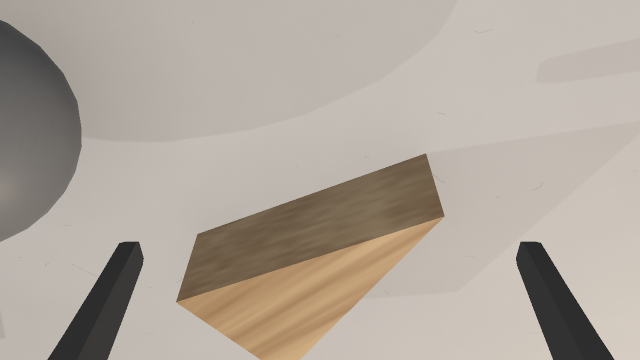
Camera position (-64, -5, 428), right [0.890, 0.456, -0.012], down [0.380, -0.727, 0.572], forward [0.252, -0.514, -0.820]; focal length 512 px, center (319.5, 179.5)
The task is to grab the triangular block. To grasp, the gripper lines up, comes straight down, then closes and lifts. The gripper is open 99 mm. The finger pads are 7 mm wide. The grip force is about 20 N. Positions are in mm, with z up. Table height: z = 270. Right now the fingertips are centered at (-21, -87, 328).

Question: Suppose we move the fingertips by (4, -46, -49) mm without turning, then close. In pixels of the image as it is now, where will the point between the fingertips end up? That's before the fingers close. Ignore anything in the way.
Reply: (282, 244)

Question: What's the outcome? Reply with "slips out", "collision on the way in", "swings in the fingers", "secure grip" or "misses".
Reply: secure grip

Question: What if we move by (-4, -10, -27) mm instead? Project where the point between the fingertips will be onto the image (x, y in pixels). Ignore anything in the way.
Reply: (301, 207)

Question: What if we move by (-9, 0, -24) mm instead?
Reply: (302, 185)

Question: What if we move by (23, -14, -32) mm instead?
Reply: (369, 235)

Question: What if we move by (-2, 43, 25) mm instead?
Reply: (429, 183)

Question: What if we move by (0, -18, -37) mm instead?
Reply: (304, 210)

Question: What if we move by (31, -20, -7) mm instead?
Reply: (386, 311)

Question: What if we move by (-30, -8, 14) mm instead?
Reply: (200, 266)
